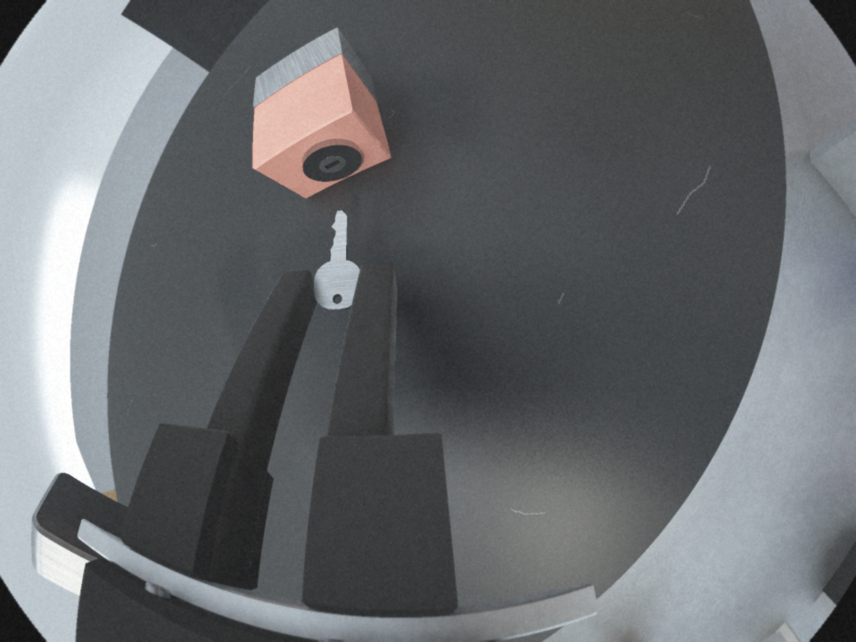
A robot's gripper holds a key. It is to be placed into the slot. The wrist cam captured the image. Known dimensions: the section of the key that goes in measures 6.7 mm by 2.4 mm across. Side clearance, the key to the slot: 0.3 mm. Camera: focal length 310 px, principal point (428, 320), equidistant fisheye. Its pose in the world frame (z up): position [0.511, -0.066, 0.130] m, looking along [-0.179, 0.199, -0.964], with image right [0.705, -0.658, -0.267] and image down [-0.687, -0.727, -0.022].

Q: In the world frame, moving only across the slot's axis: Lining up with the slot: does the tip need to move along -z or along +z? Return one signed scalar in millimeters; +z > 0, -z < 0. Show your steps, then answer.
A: Move right ≈ 0.1 mm, along [0.79, -0.42, -0.44]
Move farther from the camera ≈ 0.2 mm, along [-0.39, 0.21, -0.90]
z: 0.1 × -0.44 + 0.2 × -0.9 = -0.2 mm
=> -0.2

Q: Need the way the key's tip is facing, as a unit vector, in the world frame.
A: [0.60, 0.79, -0.11]

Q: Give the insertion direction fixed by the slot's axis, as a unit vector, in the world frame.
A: [0.47, 0.88, 0.00]

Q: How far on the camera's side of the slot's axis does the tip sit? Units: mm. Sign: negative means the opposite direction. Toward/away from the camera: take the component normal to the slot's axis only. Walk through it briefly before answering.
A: Tip at (340, 212), slot at (332, 164)
Gap along the axis ≈ 26.7 mm
Pushed straight in, it lands at (332, 164)
Its miss has a component of 0.3 px closer to the camera
Scale that way ≈ 1.25 px/mm
Offset = 0.3 / 1.25 = 0.2 mm
=> +0.2

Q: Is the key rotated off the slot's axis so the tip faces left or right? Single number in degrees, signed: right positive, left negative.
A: +11
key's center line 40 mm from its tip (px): (338, 302)
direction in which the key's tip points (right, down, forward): [-0.07, -0.99, 0.15]
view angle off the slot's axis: 53°
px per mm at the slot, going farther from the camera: 1.2
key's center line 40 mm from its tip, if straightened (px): (358, 300)
